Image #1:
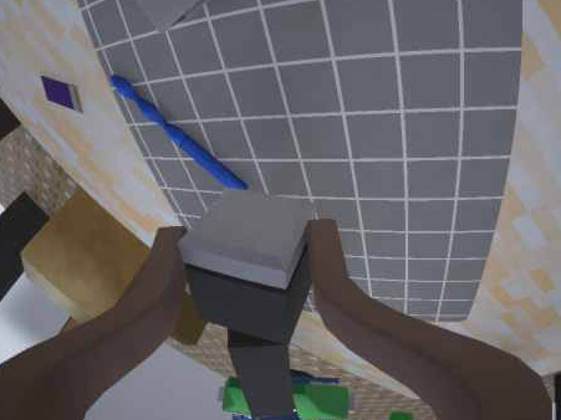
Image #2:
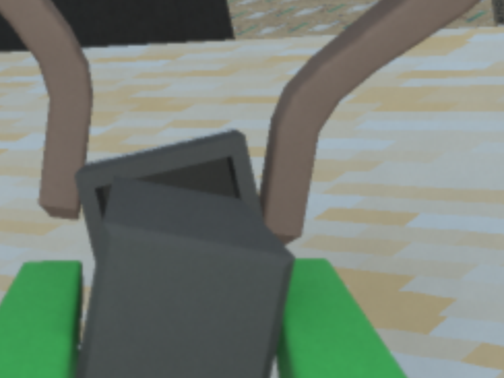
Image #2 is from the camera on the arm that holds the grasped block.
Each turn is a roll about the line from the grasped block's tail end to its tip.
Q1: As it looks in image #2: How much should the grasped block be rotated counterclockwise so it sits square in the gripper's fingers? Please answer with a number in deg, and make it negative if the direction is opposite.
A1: 11

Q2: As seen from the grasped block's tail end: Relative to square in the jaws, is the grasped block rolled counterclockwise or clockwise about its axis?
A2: Clockwise

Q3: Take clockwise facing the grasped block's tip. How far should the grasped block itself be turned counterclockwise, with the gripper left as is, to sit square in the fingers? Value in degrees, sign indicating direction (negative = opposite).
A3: -11

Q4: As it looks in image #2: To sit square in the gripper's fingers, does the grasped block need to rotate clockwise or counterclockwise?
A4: Counterclockwise

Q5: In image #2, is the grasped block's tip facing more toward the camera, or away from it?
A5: Away
